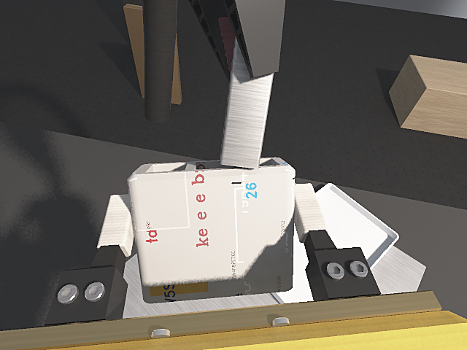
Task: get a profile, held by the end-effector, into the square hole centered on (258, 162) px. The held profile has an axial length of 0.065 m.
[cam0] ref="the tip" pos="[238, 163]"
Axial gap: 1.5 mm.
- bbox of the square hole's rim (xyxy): [238, 158, 280, 167]

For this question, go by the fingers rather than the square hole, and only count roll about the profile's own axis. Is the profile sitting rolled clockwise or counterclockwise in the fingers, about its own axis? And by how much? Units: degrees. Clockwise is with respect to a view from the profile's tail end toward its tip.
17° clockwise
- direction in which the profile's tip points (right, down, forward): [-0.13, 0.97, 0.22]
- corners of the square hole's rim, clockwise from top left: [238, 159], [271, 158], [280, 165], [242, 167]
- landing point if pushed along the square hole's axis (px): [238, 166]
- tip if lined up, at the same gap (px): [258, 159]
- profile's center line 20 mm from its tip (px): [245, 112]
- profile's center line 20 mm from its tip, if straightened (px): [236, 112]

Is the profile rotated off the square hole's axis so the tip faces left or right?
left
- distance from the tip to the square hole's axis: 1.1 cm
